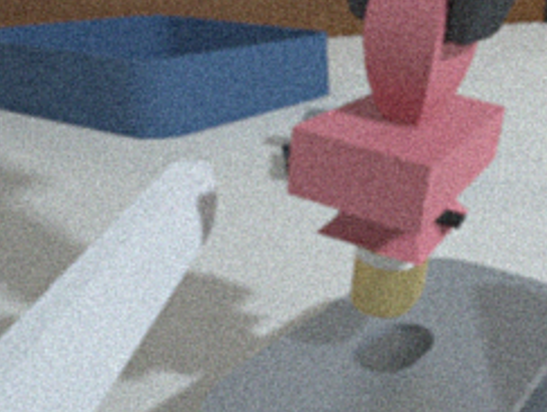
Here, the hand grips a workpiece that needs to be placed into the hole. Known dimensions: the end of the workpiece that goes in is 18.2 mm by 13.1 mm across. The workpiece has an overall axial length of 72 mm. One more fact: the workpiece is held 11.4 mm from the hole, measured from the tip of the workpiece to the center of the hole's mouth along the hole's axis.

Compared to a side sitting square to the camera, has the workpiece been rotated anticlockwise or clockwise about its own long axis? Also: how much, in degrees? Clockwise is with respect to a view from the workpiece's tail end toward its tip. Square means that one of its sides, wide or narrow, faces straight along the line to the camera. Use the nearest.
clockwise, 20°
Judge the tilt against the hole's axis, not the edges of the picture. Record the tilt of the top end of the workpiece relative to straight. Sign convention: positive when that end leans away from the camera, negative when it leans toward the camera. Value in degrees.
-4°
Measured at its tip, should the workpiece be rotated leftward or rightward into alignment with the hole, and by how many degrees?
Rightward, 8°
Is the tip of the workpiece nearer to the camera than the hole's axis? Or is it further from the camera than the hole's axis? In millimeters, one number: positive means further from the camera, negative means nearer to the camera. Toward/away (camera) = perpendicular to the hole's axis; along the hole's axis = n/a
+1.5
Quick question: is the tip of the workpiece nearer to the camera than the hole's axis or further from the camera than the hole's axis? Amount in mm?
further, 1.5 mm
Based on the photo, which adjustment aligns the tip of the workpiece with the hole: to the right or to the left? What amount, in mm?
right, 1.4 mm
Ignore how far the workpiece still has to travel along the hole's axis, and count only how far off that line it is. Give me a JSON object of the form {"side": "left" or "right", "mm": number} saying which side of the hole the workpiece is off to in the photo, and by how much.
{"side": "left", "mm": 1.4}
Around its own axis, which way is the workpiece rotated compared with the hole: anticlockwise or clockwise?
anticlockwise
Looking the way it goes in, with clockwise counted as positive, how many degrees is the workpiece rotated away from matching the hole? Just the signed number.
-11
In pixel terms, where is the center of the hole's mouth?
[394, 346]
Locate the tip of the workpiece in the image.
[386, 295]
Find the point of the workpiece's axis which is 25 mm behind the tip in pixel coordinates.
[403, 186]
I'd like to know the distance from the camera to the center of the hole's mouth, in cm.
14.6 cm
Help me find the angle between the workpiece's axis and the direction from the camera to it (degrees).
58°
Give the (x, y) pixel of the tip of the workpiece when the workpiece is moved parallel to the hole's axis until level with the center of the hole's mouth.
[387, 342]
